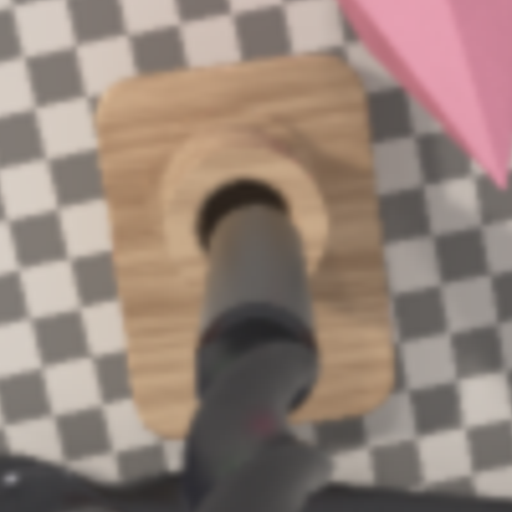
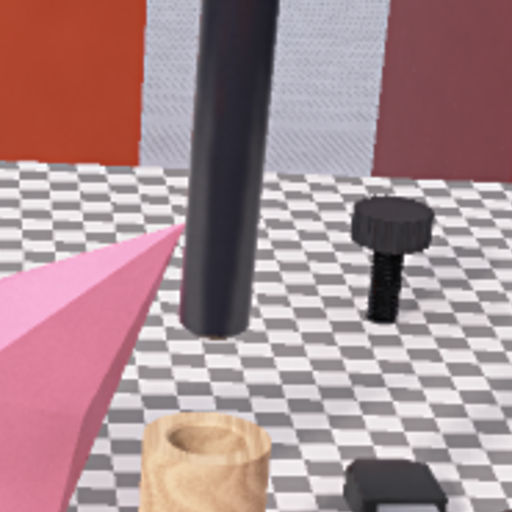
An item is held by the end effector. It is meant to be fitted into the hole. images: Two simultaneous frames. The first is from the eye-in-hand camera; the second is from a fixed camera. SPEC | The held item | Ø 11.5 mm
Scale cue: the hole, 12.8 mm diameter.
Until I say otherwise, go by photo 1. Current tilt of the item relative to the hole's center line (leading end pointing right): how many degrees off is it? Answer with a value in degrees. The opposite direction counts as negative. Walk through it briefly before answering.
Leading end at [256, 250]
50 mm back along its center line: [257, 352]
If it were straight, that would be at [295, 343]
The difference has a component of 38.3 px left
At about 10.65 px/mm, that's 38.3 / 10.65 = 3.6 mm
Its tail end leans asin(3.6 / 50) = 4° that way, so its leading end points right
Final answer: 4
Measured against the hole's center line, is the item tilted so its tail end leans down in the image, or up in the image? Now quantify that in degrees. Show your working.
Leading end at [256, 250]
50 mm back along its center line: [257, 352]
If it were straight, that would be at [295, 343]
The difference has a component of 9.0 px down in the image
At about 10.39 px/mm, that's 9.0 / 10.39 = 0.9 mm
Its tail end leans asin(0.9 / 50) = 1° that way, so its leading end points up in the image
Final answer: Down, 1 degree
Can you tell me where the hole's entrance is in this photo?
[246, 227]
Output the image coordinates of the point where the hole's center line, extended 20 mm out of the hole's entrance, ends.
[257, 254]
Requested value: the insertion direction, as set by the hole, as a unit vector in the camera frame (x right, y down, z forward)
[-0.07, -0.34, 0.94]
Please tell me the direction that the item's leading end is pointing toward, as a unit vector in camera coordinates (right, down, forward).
[0.00, -0.36, 0.93]
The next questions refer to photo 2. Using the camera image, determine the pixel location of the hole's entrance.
[207, 437]
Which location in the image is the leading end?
[213, 327]
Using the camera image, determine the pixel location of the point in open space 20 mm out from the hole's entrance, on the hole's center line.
[215, 322]
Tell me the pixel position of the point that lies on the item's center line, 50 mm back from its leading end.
[239, 12]
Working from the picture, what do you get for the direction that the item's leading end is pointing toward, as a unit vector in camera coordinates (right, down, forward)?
[-0.09, 0.79, 0.61]
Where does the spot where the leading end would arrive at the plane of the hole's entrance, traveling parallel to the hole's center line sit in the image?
[206, 437]
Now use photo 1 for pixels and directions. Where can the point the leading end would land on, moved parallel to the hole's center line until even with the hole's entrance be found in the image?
[246, 225]
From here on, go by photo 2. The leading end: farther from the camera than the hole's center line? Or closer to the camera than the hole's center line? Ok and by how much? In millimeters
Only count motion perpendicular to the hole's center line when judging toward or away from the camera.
0.0 mm
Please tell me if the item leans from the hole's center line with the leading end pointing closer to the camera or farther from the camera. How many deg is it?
Farther, 4 degrees
